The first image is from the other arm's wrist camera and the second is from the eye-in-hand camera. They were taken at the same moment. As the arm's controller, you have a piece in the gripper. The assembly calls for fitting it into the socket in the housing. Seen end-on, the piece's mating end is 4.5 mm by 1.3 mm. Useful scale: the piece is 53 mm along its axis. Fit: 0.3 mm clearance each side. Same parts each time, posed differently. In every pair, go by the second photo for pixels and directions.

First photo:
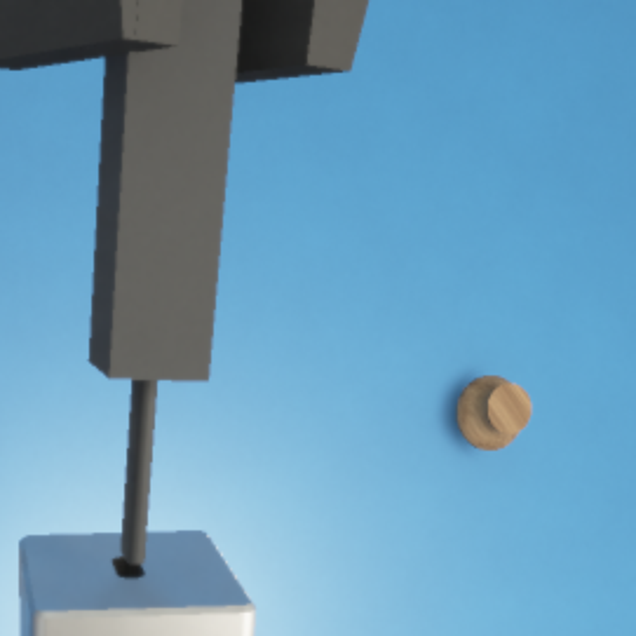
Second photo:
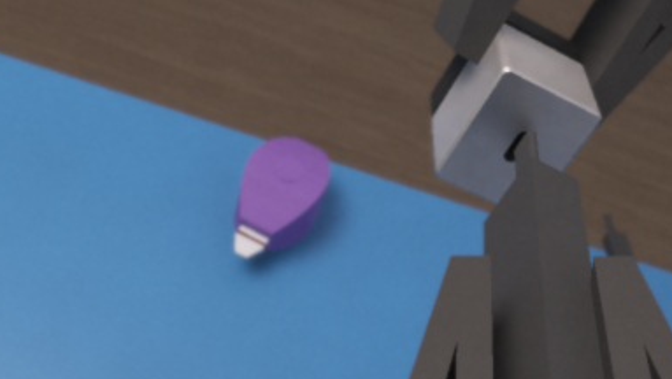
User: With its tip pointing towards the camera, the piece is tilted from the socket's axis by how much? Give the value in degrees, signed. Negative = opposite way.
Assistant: +0.2
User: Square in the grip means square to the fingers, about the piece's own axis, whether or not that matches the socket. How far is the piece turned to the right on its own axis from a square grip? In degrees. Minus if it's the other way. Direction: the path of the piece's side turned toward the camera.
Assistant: +29.2
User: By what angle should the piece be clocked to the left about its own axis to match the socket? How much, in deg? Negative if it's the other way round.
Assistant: -1.2
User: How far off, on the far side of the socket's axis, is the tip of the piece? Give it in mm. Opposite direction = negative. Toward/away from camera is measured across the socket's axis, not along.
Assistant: -1.3
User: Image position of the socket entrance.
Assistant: (517, 147)
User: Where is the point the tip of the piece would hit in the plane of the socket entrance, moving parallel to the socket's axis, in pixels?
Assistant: (524, 137)
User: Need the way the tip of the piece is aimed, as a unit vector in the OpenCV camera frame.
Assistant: [0.02, -0.63, 0.77]

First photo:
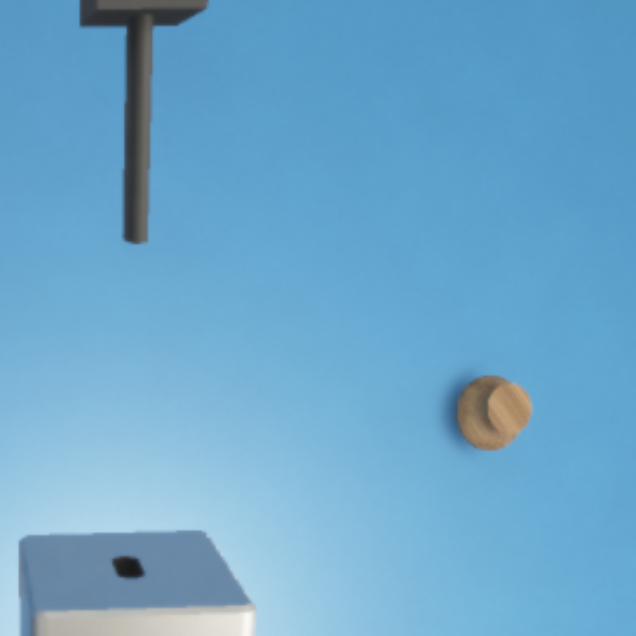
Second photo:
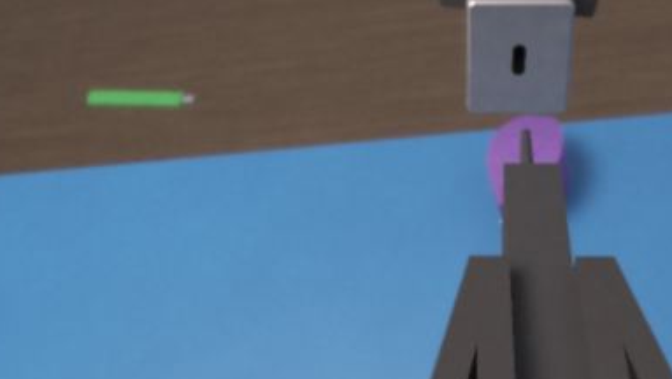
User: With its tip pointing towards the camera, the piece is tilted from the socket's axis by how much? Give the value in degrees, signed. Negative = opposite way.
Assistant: 0.0
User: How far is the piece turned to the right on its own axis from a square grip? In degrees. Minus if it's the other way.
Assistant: 0.0
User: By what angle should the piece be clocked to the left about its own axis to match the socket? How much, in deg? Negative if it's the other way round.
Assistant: 0.0
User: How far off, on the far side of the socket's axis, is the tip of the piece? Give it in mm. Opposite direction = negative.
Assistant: 0.0
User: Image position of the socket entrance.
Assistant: (518, 60)
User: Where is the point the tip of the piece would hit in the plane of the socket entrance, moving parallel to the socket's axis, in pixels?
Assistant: (518, 60)
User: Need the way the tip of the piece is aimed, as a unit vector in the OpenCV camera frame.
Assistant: [0.02, -0.63, 0.77]

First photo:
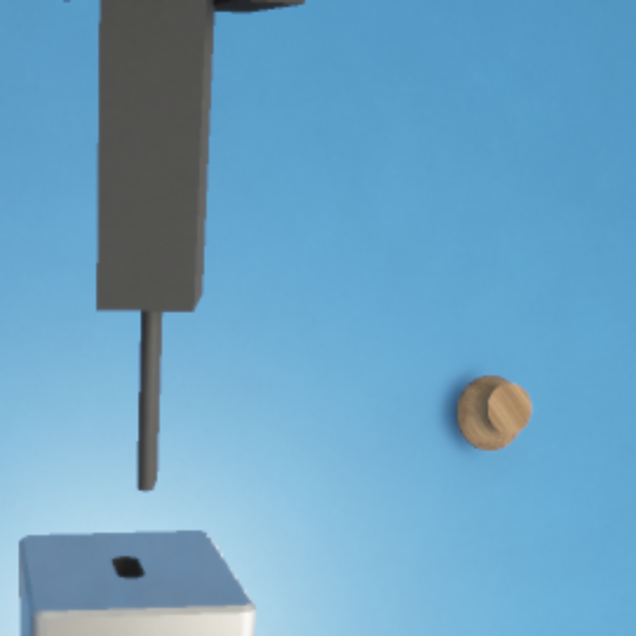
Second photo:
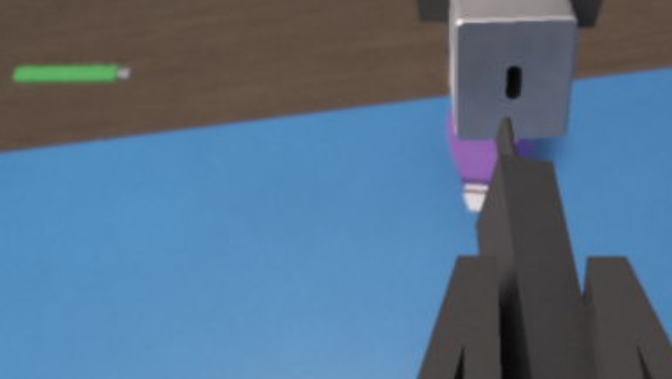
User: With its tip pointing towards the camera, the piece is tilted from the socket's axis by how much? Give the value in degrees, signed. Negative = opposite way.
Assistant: 0.0
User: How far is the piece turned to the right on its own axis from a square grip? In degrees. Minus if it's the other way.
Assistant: +13.6
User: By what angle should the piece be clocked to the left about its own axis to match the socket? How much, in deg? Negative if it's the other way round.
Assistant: +13.5
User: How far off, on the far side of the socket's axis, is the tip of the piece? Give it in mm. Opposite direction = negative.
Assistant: +3.3
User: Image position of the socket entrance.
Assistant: (513, 82)
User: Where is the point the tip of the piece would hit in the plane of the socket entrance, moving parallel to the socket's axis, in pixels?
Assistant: (499, 106)
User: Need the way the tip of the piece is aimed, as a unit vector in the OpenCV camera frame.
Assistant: [-0.05, -0.68, 0.73]

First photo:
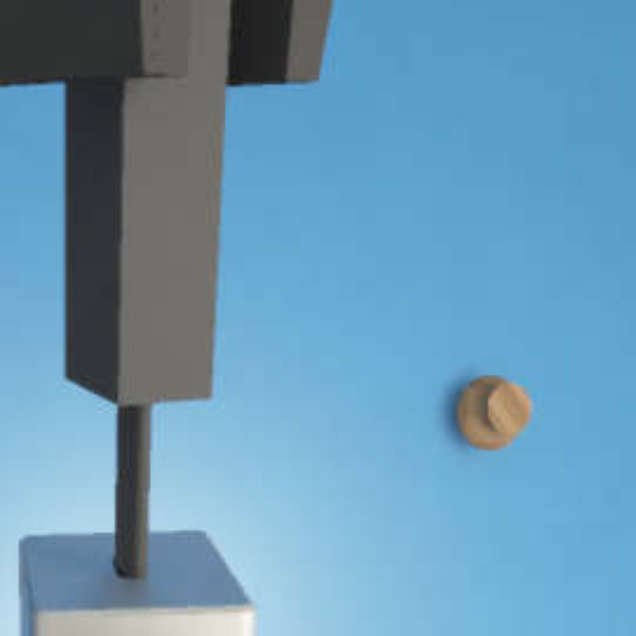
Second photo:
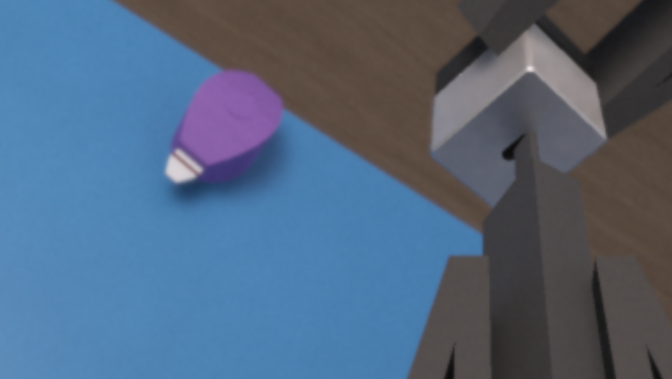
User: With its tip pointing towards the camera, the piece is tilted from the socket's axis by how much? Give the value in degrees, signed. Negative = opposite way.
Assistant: 0.0
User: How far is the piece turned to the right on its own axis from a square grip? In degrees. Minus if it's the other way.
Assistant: +31.0
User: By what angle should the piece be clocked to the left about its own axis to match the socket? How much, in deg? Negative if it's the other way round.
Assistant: -13.8
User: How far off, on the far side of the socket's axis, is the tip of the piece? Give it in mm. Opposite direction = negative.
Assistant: -0.9
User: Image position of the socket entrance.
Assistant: (518, 147)
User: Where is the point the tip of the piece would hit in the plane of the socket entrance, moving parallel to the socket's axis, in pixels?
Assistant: (525, 141)
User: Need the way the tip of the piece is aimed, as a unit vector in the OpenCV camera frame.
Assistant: [0.02, -0.63, 0.77]

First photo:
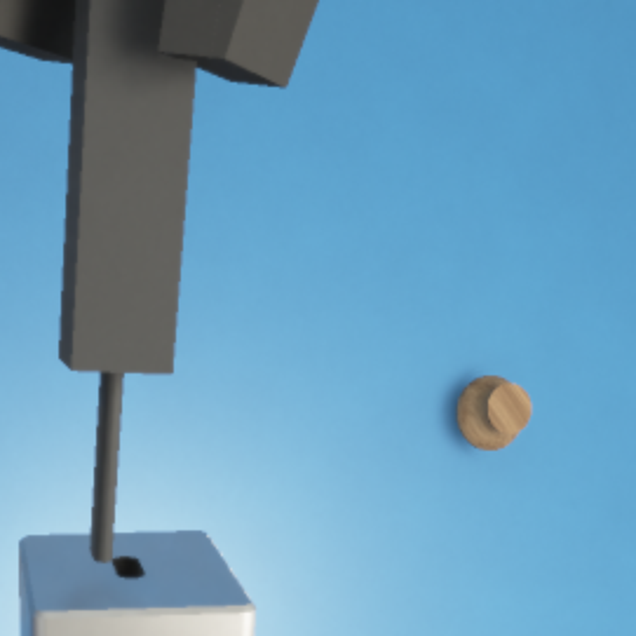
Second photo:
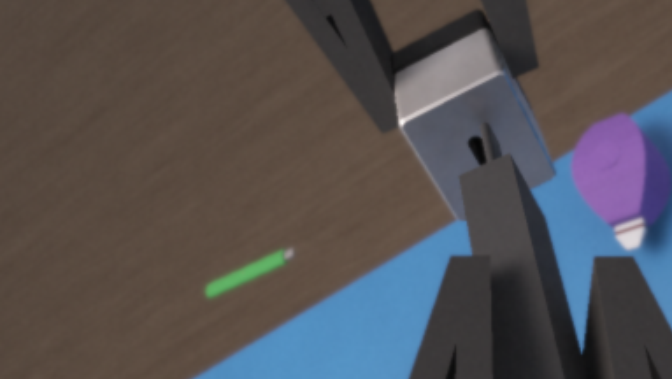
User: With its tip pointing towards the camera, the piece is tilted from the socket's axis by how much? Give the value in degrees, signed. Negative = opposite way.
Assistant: +5.2
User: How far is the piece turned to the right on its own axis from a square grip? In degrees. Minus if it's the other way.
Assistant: -25.4
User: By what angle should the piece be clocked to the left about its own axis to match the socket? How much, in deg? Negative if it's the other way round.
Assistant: +0.2
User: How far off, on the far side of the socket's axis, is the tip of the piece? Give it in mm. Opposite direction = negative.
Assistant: -3.3
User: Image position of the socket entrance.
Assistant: (480, 151)
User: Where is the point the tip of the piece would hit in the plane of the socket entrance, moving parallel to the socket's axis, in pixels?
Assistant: (487, 127)
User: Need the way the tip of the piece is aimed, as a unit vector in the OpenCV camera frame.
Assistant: [-0.10, -0.66, 0.74]
